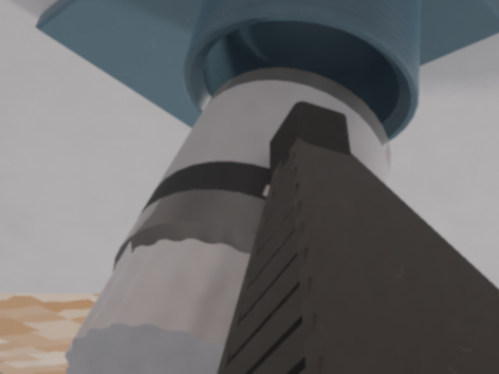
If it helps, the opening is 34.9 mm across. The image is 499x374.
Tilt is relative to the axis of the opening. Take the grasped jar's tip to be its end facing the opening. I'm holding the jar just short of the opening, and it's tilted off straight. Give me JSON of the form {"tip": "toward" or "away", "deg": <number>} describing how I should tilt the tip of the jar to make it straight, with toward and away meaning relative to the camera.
{"tip": "toward", "deg": 16.0}

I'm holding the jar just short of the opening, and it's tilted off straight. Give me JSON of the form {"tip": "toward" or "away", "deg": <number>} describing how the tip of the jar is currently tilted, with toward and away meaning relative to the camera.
{"tip": "away", "deg": 16.0}

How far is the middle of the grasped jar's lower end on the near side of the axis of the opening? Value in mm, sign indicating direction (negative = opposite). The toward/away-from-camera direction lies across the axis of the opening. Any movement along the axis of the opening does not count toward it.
-3.3

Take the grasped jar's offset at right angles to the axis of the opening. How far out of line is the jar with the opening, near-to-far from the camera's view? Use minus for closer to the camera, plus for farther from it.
+3.3 mm

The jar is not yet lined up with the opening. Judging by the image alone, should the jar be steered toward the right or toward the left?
Toward the left

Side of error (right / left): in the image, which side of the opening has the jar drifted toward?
Right

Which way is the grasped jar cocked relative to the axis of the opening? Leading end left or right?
right
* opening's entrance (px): (298,97)
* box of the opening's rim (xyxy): [201, 29, 399, 150]
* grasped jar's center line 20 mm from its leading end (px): (264,224)
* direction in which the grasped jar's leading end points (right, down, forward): [0.26, -0.60, 0.76]
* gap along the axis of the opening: 7.2 mm
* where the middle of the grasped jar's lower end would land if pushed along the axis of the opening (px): (301,109)
